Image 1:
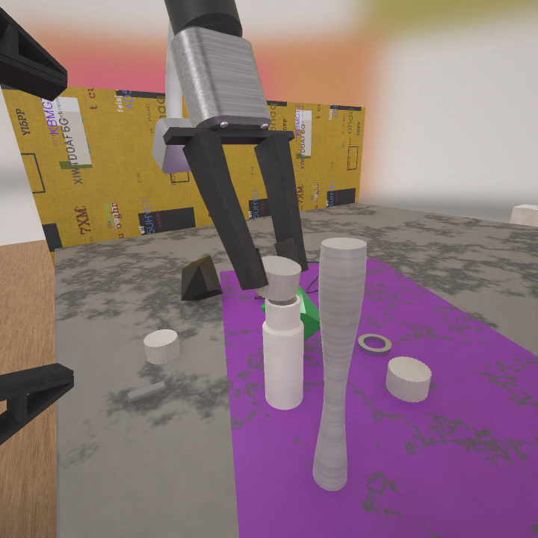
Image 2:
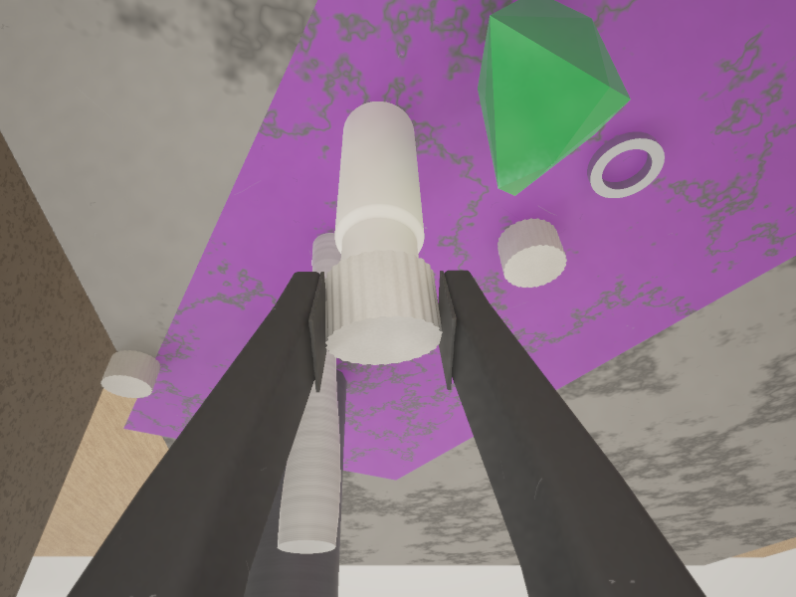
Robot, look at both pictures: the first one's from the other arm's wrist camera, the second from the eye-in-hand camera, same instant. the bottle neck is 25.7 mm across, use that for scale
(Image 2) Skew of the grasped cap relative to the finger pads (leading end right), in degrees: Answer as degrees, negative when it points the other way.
-4
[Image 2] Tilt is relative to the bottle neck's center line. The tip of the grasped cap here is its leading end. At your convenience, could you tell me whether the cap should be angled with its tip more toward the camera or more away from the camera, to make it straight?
Away
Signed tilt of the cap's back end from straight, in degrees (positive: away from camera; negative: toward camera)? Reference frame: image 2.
+10°
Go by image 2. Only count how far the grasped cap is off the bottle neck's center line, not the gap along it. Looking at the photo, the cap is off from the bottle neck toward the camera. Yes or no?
Yes
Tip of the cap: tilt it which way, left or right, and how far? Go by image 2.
4° to the right
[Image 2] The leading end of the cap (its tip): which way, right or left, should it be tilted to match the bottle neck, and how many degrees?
Right, 4°
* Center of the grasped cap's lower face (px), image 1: [274, 289]
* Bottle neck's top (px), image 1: [282, 298]
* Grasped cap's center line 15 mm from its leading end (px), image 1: [277, 271]
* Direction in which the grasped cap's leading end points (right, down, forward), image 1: [-0.13, 0.89, 0.44]
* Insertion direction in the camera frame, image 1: [0.03, 0.93, 0.36]
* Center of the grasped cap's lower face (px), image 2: [379, 281]
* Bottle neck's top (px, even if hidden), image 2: [380, 287]
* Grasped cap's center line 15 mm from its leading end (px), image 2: [383, 327]
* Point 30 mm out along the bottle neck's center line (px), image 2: [380, 369]
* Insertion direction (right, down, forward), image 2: [-0.03, -0.77, 0.64]
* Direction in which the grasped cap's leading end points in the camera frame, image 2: [-0.09, -0.87, 0.49]
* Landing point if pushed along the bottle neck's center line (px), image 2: [379, 269]
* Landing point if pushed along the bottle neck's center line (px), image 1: [275, 295]
